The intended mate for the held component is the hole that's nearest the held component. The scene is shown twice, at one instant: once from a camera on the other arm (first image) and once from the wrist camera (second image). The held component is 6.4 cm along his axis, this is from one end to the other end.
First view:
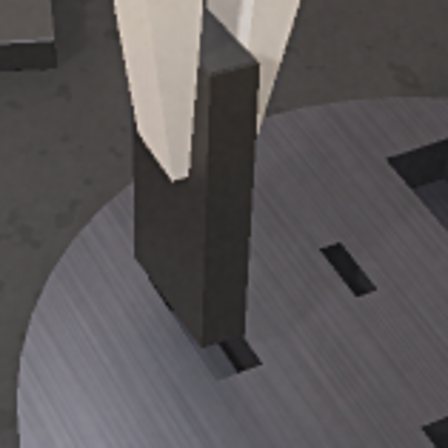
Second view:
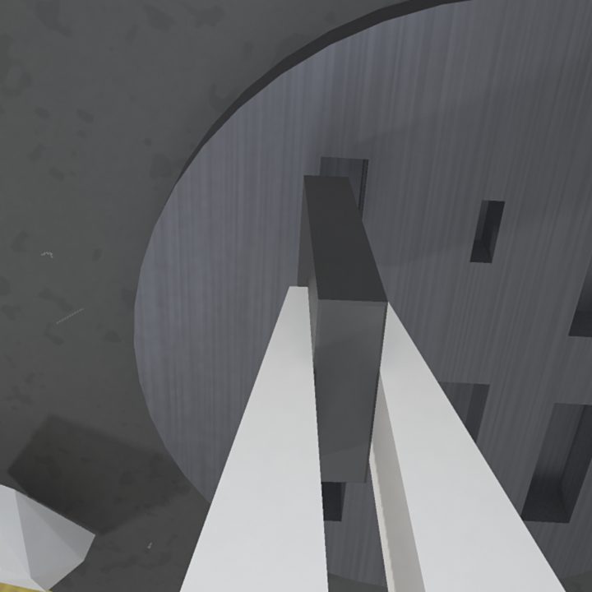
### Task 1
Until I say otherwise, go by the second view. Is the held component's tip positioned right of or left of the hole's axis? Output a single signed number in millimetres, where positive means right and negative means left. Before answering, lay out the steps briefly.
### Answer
Tip at (320, 242), hole at (338, 223)
Gap along the axis ≈ 9.8 mm
Pushed straight in, it lands at (320, 225)
Its miss has a component of 18.3 px left
Scale that way ≈ 4.17 px/mm
Offset = 18.3 / 4.17 = 4.4 mm
Answer: -4.4
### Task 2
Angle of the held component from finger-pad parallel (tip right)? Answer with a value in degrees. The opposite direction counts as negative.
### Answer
0
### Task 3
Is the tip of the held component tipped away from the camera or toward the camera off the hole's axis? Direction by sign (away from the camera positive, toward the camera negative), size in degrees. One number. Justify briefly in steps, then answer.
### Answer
If it were straight, the held component would be seen about 26° from end-on
It's seen about 21° from end-on
Its tail end leans 26 - 21 = 5° toward the camera, so its tip points away from the camera
Answer: 5
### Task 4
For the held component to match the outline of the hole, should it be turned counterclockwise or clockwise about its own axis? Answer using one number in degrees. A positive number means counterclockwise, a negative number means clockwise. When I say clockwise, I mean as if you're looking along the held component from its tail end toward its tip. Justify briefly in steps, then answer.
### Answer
Across its tip, its midline runs from (301, 242) to (339, 243)
Matched to the hole, that would run from (301, 242) to (339, 243)
So it's rolled about 0°
Answer: 0
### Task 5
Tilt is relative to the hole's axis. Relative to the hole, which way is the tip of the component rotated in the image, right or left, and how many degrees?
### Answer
Left, 3 degrees
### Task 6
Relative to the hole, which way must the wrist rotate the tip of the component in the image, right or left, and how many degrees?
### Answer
Right, 3 degrees
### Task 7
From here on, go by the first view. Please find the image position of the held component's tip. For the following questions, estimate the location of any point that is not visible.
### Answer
(188, 296)
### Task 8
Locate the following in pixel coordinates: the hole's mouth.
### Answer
(204, 320)
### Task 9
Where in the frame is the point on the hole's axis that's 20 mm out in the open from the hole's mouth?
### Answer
(206, 253)
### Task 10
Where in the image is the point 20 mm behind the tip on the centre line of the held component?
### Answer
(189, 219)
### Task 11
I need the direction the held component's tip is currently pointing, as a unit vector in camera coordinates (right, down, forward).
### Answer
[-0.02, 0.71, 0.71]
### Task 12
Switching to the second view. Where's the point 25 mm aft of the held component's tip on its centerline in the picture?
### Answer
(327, 288)
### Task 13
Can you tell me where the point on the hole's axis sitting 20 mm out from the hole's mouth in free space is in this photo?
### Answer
(341, 262)
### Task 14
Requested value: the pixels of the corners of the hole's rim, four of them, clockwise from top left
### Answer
(320, 156), (368, 159), (355, 284), (311, 282)
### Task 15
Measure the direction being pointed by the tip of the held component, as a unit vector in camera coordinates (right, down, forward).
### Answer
[-0.02, -0.42, 0.91]
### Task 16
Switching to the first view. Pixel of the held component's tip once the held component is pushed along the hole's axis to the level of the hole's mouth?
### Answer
(187, 328)
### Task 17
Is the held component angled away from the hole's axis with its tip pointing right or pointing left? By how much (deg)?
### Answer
0°
